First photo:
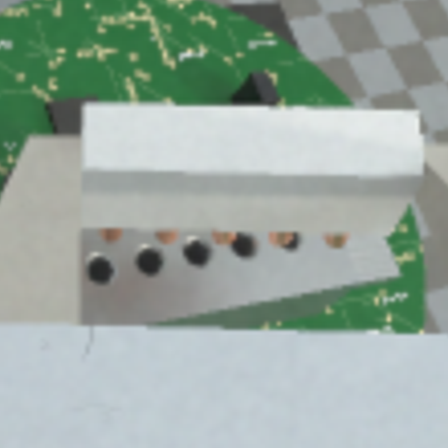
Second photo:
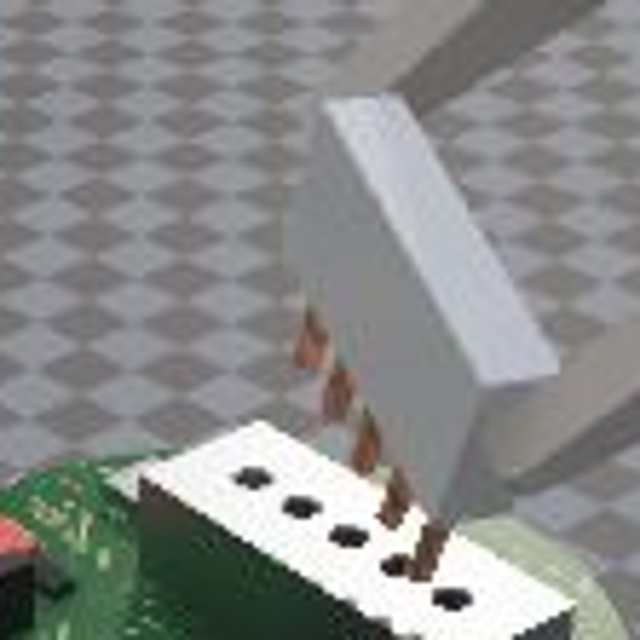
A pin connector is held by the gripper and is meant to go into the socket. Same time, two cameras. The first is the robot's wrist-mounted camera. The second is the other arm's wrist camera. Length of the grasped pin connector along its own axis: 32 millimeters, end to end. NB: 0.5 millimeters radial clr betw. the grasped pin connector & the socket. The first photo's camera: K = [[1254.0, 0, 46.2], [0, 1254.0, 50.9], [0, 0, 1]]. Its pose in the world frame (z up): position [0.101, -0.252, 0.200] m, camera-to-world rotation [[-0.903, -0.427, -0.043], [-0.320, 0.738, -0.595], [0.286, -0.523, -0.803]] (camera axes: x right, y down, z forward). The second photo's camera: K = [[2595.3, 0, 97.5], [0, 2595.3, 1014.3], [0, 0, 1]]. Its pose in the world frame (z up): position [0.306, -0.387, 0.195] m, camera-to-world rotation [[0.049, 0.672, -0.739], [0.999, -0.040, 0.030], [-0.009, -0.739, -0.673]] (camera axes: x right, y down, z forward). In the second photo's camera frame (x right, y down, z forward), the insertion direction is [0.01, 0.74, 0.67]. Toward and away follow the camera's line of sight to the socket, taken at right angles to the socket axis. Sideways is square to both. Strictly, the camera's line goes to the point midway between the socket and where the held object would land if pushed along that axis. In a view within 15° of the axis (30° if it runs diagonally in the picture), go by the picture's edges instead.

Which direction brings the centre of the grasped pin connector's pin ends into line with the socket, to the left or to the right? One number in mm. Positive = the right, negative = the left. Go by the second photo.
-0.7
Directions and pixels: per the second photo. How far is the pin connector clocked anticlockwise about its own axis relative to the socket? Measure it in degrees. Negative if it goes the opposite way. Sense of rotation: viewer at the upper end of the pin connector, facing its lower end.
-18
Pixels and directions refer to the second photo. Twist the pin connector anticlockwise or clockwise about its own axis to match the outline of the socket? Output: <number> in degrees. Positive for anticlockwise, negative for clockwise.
+18
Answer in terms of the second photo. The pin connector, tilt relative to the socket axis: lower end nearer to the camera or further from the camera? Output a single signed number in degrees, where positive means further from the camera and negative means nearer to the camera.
+14
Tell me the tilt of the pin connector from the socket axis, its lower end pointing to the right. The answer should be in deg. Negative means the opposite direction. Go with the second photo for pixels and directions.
-11
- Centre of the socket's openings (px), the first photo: (197,252)
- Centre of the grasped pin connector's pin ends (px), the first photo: (222,235)
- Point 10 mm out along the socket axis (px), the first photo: (224,224)
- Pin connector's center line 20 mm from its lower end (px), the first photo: (239,178)
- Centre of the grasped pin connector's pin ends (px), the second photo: (361,465)
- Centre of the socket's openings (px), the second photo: (349,536)
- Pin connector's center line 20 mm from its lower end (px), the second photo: (409,325)
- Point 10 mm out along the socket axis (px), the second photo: (355,455)
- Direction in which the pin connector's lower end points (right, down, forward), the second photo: [-0.16, 0.54, 0.83]
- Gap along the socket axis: 8.5 mm
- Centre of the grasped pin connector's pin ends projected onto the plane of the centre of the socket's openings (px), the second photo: (356,533)
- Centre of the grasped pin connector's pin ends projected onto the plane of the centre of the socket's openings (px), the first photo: (200,258)
